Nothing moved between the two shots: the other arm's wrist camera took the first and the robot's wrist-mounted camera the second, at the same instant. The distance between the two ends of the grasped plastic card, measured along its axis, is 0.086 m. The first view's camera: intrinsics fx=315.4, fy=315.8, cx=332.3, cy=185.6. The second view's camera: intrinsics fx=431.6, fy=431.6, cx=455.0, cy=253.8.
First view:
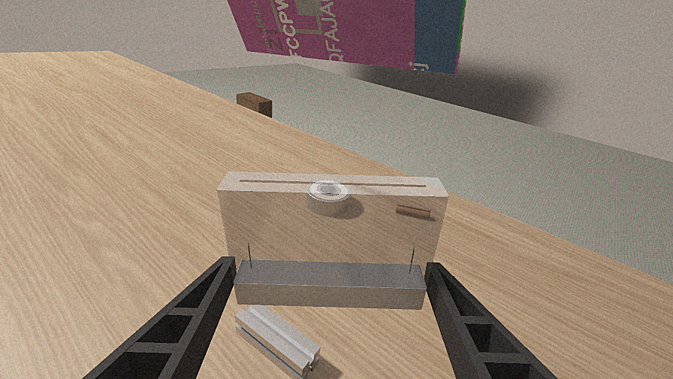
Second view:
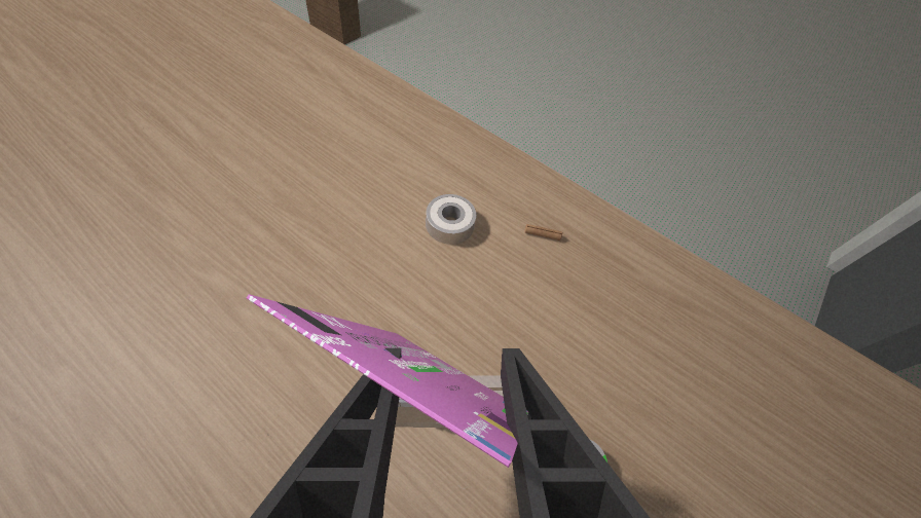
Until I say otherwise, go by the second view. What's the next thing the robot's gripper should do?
Tilt the grasped plastic card's tail end 10 degrees to the right and 19 degrees away from the viewer, pivoting on its leading end. Roll it 31 degrees anticlockwise, as seen from its tail end. Move the grasped plastic card 4.3 mm away from the viewer. Then guide it straight in.
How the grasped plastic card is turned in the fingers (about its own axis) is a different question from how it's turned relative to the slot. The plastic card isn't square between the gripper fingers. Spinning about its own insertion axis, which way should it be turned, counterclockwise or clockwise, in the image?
counterclockwise
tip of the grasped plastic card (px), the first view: [334, 60]
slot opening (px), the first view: [333, 183]
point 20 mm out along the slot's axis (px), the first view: [334, 116]
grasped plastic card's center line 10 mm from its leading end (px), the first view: [326, 13]
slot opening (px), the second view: [458, 388]
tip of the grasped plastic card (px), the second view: [458, 371]
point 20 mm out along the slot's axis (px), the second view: [459, 373]
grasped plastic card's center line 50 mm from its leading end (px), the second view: [421, 371]
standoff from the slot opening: 34.1 mm
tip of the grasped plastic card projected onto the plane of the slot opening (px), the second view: [457, 398]
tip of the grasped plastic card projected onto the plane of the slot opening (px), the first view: [331, 190]
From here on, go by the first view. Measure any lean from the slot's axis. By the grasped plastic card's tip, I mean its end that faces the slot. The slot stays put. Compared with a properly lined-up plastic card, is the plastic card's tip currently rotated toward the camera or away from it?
The tip is rotated 19° away from the camera.
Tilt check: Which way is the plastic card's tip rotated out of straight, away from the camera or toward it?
The tip is rotated 19° away from the camera.
